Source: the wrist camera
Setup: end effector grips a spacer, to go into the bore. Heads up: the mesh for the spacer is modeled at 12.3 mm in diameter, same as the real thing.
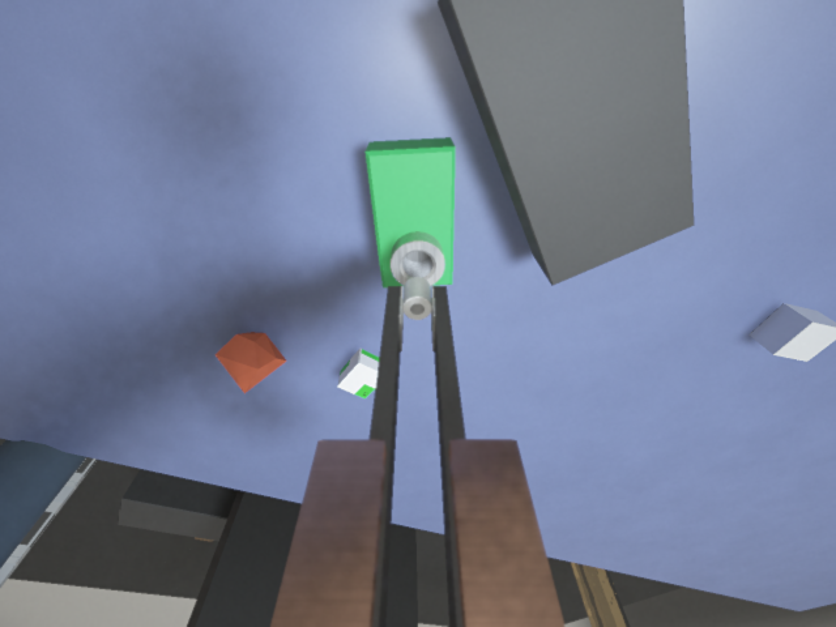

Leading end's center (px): (417, 288)
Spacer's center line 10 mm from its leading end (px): (417, 301)
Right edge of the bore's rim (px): (433, 265)
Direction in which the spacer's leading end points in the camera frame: [0.00, -0.61, 0.80]
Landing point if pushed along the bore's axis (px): (416, 278)
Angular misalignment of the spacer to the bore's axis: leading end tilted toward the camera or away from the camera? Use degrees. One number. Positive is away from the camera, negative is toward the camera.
0
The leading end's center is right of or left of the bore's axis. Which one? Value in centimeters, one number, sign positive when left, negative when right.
+0.09
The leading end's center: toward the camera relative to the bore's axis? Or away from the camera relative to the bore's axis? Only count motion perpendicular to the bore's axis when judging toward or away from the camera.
Away
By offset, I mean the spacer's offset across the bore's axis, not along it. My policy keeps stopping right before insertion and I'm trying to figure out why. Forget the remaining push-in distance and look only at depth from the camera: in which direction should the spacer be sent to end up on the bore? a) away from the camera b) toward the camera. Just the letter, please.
b
